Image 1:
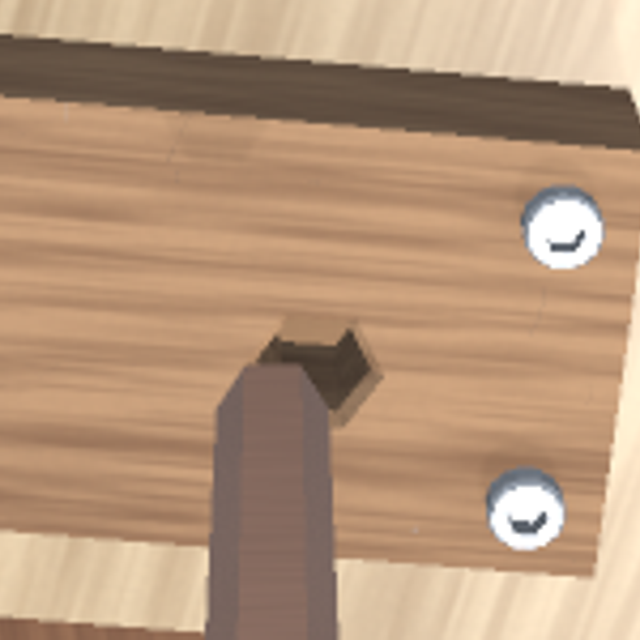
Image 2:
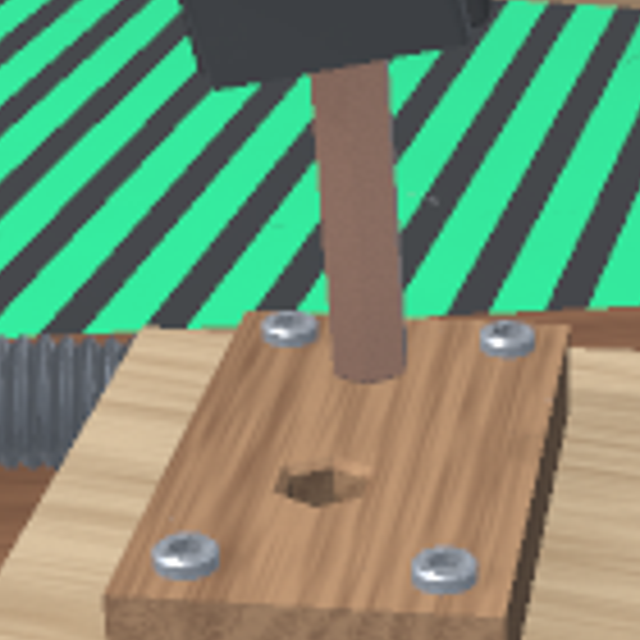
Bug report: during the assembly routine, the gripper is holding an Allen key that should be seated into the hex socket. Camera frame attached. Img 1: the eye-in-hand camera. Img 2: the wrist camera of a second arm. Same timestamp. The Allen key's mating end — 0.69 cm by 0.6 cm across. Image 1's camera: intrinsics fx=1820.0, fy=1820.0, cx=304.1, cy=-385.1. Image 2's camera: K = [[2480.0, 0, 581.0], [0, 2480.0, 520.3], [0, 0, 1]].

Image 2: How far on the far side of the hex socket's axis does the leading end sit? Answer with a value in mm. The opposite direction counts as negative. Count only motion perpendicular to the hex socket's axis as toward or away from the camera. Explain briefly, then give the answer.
Image 2: leading end at [371, 369], hex socket at [325, 480]
Image 1: leading end at [272, 404], hex socket at [313, 371]
Let g be the gap along the axis, d the offset away from image 2's camera, and s the offset to the right in image 2
s ≈ 4.2 mm
In image 2 it looks 9.3 mm out along the axis: 0.88 g + 0.47 d - 0.01 s = 9.3
In image 1 it looks -2.6 mm across the axis (right is positive): -1.0 d - 0.08 s = -2.6
Solving: g = 9.4 mm, d = 2.3 mm
Final answer: 2.3
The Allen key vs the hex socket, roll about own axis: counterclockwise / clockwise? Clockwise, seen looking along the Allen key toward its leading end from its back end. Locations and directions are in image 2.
counterclockwise
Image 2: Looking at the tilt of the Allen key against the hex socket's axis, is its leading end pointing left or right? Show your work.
Leading end at [371, 369]
20 mm back along its center line: [355, 147]
If it were straight, that would be at [363, 146]
The difference has a component of 8.7 px left
At about 12.39 px/mm, that's 8.7 / 12.39 = 0.7 mm
Its back end leans asin(0.7 / 20) = 2° that way, so its leading end points right
Final answer: right
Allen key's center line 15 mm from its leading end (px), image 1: [272, 586]
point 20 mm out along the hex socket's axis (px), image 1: [316, 584]
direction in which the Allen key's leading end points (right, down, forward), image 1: [-0.02, -0.23, 0.97]
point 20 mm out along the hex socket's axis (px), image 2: [315, 265]
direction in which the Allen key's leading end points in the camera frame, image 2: [0.02, 0.87, 0.50]
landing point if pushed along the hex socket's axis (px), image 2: [374, 466]
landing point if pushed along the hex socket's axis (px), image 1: [274, 317]
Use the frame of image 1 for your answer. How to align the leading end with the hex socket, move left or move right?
right
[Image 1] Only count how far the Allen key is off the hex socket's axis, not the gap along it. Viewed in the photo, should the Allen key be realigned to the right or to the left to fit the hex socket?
Right
